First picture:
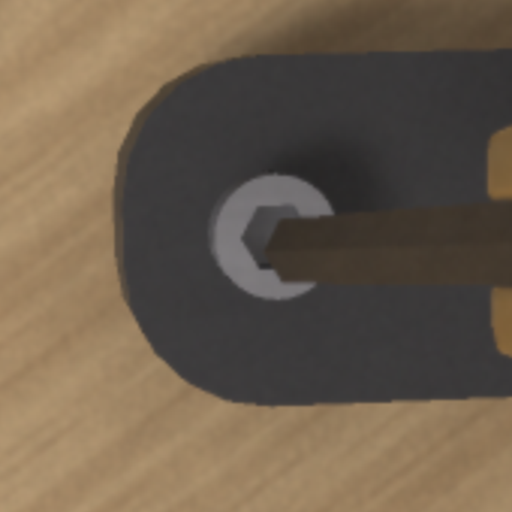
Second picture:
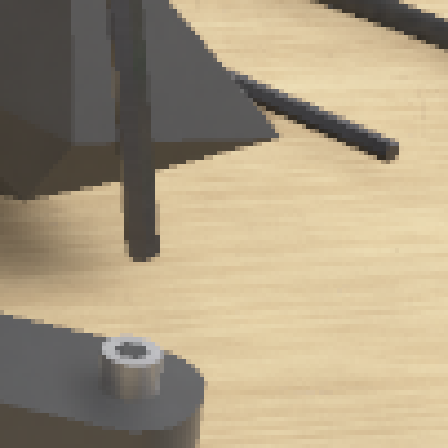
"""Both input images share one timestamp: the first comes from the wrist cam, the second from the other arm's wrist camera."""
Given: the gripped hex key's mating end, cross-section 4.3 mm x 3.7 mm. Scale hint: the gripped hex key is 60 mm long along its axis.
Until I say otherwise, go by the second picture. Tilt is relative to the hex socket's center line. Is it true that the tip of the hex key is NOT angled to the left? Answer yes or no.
yes
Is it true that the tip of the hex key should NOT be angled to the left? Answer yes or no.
no
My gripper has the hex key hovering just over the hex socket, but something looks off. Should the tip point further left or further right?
Further left.
